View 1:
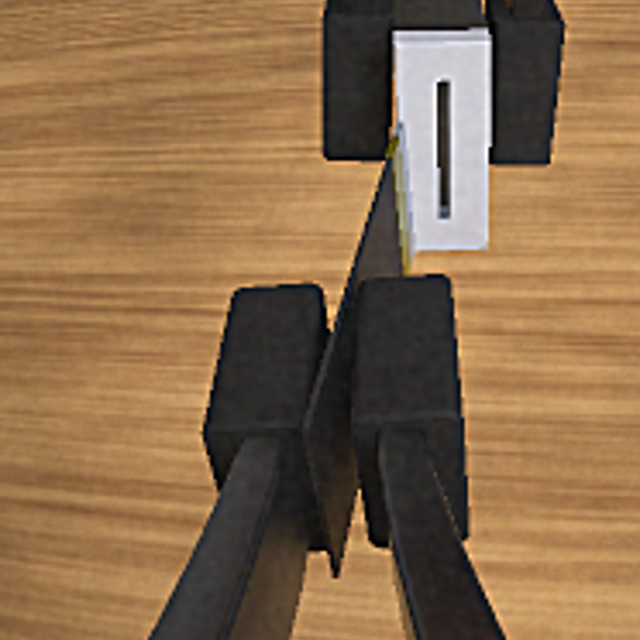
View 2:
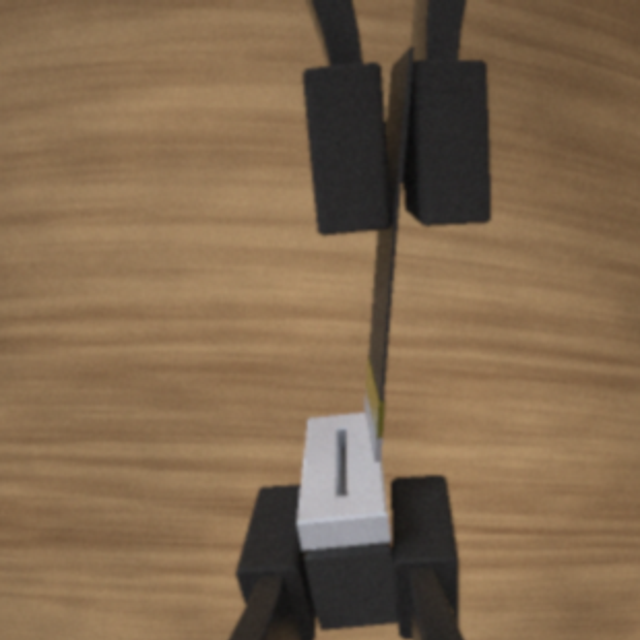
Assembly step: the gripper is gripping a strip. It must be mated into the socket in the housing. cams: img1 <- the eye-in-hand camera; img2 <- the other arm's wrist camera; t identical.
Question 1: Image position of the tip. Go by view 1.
[406, 188]

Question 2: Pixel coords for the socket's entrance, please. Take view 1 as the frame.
[443, 152]

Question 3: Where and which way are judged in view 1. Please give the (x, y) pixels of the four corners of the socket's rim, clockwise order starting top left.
[437, 82], [448, 81], [449, 219], [438, 219]

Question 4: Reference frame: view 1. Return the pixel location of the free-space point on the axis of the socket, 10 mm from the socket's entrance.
[446, 187]

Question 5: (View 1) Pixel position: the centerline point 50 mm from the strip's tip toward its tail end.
[338, 442]

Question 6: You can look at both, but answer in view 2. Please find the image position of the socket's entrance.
[341, 458]

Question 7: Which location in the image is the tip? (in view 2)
[371, 432]

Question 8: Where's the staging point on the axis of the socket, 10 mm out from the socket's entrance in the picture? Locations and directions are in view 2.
[334, 402]

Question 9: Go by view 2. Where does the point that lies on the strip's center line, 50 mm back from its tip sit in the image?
[396, 118]

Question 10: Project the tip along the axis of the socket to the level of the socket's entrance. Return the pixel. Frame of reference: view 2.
[372, 442]

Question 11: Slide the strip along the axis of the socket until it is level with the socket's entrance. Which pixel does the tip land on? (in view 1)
[406, 181]

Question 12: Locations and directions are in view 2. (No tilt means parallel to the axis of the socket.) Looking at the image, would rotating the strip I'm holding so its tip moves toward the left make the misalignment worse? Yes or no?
Yes

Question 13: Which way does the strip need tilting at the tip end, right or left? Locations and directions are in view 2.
Right

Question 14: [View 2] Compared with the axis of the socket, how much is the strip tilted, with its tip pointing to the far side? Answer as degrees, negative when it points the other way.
-1

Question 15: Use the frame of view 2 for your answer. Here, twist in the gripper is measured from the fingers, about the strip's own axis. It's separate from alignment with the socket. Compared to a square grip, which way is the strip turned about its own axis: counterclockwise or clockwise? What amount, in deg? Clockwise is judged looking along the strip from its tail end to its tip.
0°

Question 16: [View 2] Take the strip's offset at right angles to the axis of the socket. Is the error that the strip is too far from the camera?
Yes

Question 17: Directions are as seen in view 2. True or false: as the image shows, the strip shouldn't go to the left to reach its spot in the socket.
False

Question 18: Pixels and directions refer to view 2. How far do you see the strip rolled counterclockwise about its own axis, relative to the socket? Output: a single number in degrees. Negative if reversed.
+3

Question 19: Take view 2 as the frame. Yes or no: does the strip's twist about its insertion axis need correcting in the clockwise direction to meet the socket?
Yes

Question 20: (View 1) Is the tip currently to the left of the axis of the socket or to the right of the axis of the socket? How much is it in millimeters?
Left, 5 mm

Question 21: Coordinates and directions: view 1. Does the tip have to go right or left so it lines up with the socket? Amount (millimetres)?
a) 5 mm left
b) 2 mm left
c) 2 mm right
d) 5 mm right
d

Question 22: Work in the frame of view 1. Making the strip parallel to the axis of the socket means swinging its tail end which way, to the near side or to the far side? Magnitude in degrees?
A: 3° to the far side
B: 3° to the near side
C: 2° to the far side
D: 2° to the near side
D
